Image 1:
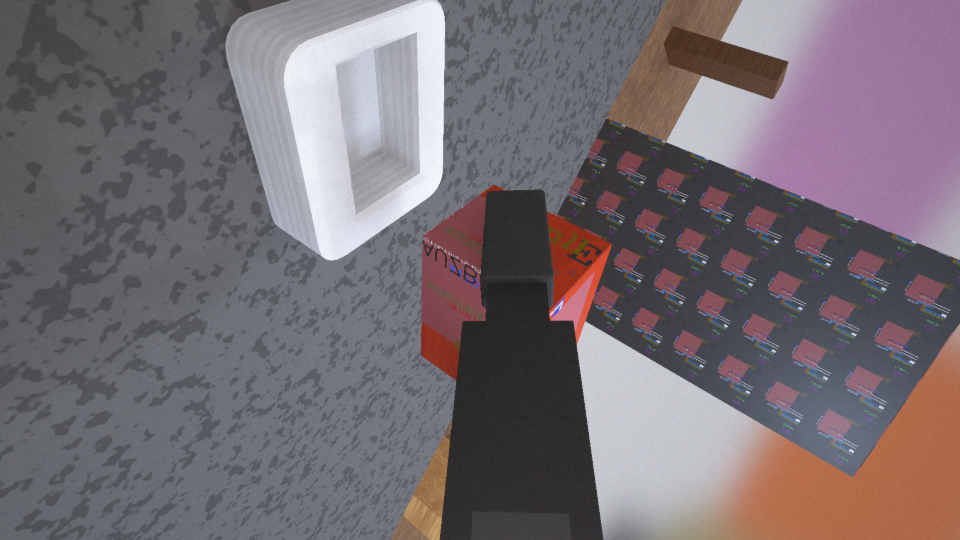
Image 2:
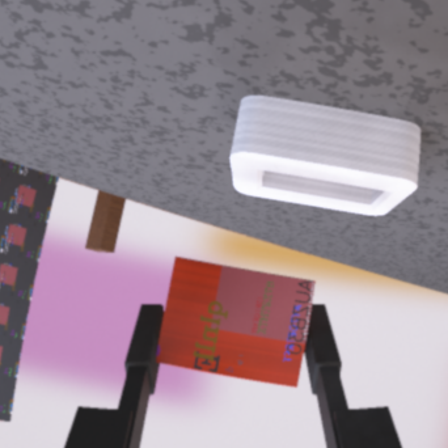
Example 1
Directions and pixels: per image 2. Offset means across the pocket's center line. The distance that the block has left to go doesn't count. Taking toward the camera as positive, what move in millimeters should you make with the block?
-16 mm
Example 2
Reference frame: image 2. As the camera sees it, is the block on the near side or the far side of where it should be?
the near side
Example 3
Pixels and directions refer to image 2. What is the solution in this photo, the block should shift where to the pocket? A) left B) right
B
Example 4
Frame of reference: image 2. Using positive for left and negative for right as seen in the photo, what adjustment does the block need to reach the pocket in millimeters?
-25 mm
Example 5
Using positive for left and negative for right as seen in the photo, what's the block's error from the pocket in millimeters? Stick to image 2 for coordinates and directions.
+25 mm
